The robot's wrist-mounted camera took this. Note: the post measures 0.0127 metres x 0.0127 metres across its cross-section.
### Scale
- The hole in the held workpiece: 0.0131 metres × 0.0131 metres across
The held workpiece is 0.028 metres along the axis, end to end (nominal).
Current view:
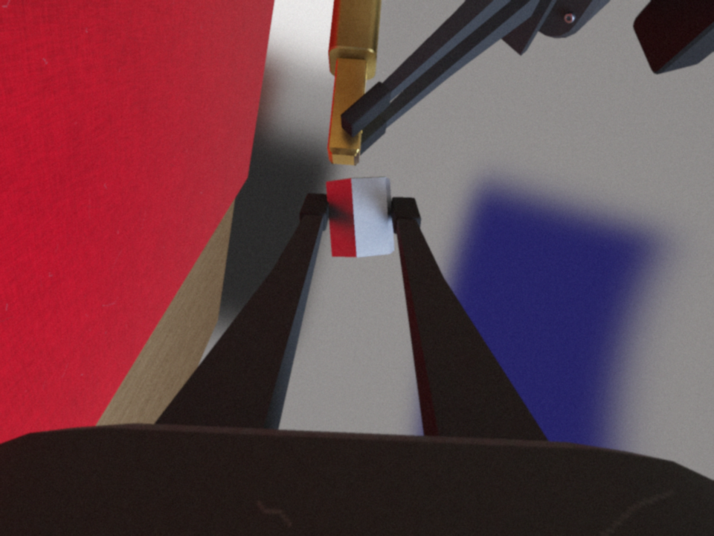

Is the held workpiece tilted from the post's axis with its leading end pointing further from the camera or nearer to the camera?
nearer
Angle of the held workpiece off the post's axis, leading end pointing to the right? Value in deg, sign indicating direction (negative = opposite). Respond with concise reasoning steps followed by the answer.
Leading end at (358, 180)
20 mm back along its center line: (362, 232)
If it were straight, that would be at (354, 230)
The difference has a component of 8.7 px to the right
At about 2.64 px/mm, that's 8.7 / 2.64 = 3.3 mm
Its tail end leans asin(3.3 / 20) = 9° that way, so its leading end points to the left
So: -9
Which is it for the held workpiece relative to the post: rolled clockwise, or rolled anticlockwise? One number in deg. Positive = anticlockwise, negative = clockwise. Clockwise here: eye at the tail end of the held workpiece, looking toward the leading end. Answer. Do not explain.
+12
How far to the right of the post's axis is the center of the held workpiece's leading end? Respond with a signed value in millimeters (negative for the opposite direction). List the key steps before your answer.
Leading end at (358, 180), post at (343, 159)
Gap along the axis ≈ 11.9 mm
Pushed straight on, it lands at (361, 150)
Its miss has a component of 17.1 px to the right
Scale that way ≈ 2.53 px/mm
Offset = 17.1 / 2.53 = 6.8 mm
So: +6.8
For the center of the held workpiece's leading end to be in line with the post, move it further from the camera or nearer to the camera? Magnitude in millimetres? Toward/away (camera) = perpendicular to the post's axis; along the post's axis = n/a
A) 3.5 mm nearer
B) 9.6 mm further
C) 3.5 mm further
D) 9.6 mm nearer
B
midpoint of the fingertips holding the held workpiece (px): (360, 203)
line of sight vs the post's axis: 65°
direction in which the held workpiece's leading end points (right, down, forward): [-0.07, -0.99, -0.14]
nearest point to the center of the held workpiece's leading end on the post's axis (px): (340, 187)
